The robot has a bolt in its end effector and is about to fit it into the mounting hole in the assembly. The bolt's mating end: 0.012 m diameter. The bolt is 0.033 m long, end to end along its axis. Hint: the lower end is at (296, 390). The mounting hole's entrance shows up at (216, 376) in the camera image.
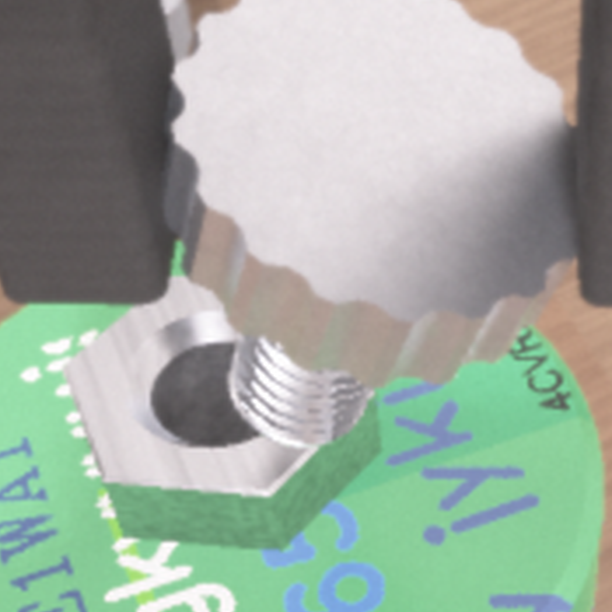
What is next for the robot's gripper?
Swing the bolt's top 16° left and 13° away from the camera, pivoting on its lower end. Shift the bolt 6.5 mm left and 8.7 mm away from the camera. Then slide it straight in.

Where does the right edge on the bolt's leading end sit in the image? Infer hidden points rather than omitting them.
(360, 387)

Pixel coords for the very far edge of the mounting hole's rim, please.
(207, 327)

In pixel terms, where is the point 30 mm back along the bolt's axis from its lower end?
(383, 162)

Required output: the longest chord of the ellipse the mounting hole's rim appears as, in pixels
142 px

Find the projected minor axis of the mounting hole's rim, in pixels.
103 px

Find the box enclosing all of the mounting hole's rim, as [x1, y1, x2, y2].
[146, 325, 287, 430]

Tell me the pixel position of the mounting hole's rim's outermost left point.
(146, 389)

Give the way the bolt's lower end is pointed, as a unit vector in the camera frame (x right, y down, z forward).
[-0.34, 0.41, 0.85]

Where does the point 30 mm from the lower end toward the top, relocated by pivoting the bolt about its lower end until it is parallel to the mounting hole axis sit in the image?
(245, 97)

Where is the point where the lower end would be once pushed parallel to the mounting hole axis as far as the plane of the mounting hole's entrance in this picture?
(304, 435)
